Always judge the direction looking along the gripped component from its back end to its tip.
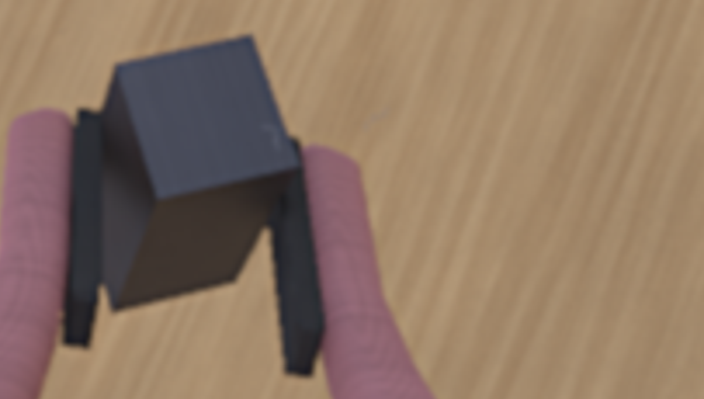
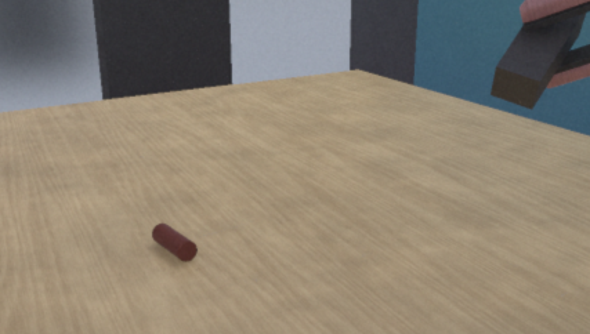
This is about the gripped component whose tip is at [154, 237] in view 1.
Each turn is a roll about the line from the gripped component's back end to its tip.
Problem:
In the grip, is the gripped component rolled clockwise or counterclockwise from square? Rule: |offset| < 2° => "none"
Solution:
Counterclockwise

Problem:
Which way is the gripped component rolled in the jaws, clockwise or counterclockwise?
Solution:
Counterclockwise
